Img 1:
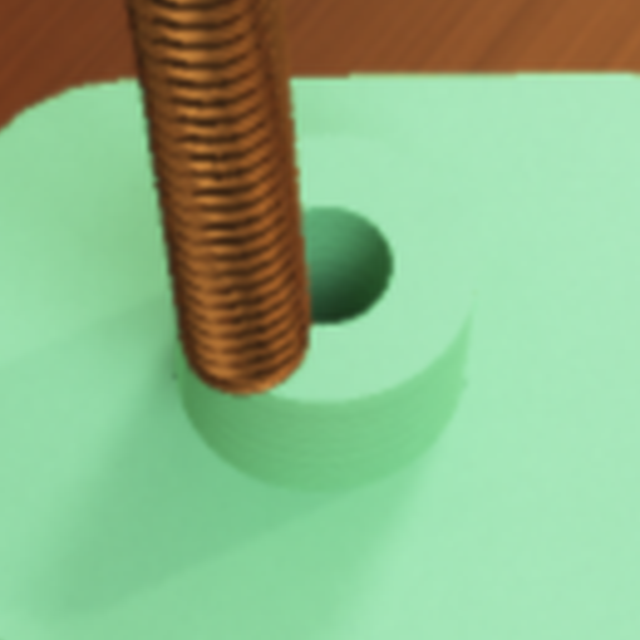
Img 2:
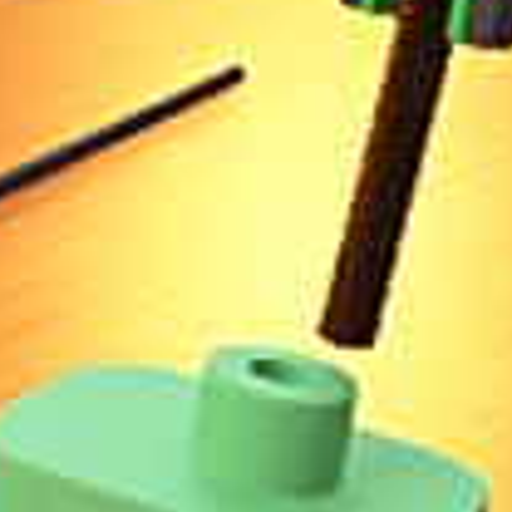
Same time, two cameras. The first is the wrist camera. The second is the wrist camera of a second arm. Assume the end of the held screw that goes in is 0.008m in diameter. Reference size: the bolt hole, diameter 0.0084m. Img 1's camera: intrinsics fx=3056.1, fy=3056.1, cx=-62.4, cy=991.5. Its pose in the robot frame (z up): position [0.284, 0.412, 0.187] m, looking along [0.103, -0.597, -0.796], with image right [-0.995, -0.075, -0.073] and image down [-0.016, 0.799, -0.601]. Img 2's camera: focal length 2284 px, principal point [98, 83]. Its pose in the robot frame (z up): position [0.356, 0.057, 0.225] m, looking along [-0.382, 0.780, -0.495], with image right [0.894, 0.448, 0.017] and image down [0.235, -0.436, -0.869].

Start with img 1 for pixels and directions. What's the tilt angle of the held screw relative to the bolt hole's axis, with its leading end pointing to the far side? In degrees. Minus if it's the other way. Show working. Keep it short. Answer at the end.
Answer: If it were straight, the held screw would be seen about 30° from end-on
It's seen about 32° from end-on
Its rear end leans 32 - 30 = 2° to the far side, so its leading end points to the near side
Answer: -2

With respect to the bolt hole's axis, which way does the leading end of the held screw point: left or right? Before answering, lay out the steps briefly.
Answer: Leading end at [246, 341]
30 mm back along its center line: [207, 22]
If it were straight, that would be at [247, 38]
The difference has a component of 41.0 px left
At about 19.84 px/mm, that's 41.0 / 19.84 = 2.1 mm
Its rear end leans asin(2.1 / 30) = 4° that way, so its leading end points right
Answer: Right

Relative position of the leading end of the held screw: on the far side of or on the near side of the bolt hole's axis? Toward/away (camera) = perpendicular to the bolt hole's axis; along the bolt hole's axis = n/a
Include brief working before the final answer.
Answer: Img 1: leading end at [246, 341], bolt hole at [324, 265]
Img 2: leading end at [345, 340], bolt hole at [282, 372]
Let g be the gap along the axis, d the offset away from img 1's camera, and s the offset to the right in img 1
s ≈ -4.6 mm
In img 1 it looks -4.5 mm out along the axis: 0.52 g + 0.85 d + 0.02 s = -4.5
In img 2 it looks 5.3 mm out along the axis: 0.95 g - 0.3 d + 0.1 s = 5.3
Solving: g = 3.7 mm, d = -7.5 mm
Answer: Near side
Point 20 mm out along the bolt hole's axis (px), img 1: [334, 72]
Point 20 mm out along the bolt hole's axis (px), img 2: [313, 211]
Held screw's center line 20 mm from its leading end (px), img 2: [385, 185]
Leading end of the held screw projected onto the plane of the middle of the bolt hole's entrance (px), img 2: [339, 368]
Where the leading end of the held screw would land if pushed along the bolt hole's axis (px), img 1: [246, 372]

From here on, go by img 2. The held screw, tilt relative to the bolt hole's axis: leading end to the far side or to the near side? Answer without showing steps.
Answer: Far side

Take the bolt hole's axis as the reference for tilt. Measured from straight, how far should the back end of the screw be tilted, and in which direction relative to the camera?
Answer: 3°, away from the camera
